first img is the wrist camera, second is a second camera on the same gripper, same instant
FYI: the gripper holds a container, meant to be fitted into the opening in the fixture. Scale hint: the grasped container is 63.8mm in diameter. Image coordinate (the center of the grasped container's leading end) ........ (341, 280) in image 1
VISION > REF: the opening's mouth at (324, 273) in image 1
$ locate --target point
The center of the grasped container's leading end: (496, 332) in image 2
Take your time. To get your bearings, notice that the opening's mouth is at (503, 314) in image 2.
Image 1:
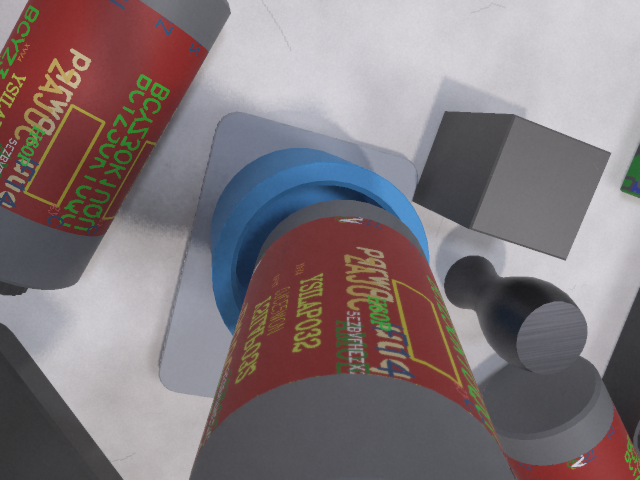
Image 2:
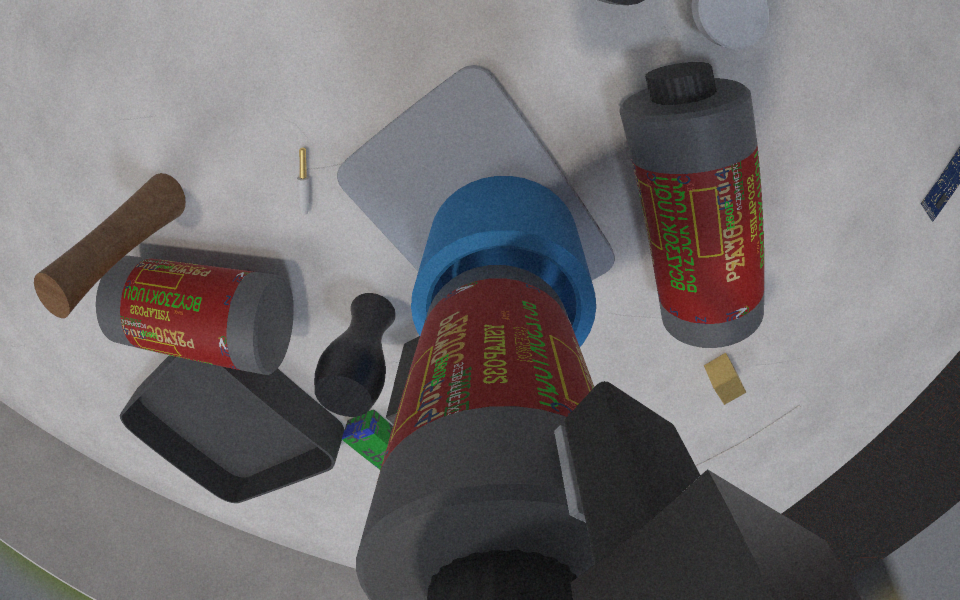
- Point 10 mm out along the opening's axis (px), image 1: (330, 280)

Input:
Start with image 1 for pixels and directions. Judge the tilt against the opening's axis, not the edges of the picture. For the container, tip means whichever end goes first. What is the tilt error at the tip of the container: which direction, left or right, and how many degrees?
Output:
Right, 12°

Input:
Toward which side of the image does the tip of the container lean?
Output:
Right

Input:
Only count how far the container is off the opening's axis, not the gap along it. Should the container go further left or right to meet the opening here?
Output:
left
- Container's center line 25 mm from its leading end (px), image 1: (342, 313)

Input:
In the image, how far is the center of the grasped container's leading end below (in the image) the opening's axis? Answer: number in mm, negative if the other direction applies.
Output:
0.4

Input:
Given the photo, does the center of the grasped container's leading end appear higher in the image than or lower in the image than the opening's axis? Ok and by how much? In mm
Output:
0.4 mm lower
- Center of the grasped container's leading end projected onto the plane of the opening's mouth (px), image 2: (497, 319)
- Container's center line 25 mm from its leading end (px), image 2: (497, 359)

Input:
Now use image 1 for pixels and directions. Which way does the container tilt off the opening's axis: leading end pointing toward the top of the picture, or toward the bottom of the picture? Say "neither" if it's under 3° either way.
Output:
Up

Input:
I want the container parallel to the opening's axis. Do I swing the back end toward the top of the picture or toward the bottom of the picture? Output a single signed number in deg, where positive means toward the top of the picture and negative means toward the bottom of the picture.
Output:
8
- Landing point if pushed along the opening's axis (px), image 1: (335, 273)
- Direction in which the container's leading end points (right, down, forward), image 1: [0.02, -0.36, 0.93]
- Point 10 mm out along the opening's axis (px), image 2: (503, 327)

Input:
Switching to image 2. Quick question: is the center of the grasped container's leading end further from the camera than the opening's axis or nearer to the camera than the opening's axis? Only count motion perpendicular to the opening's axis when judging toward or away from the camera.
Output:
Further

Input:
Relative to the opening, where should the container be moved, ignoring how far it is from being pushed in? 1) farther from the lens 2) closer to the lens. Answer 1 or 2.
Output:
2
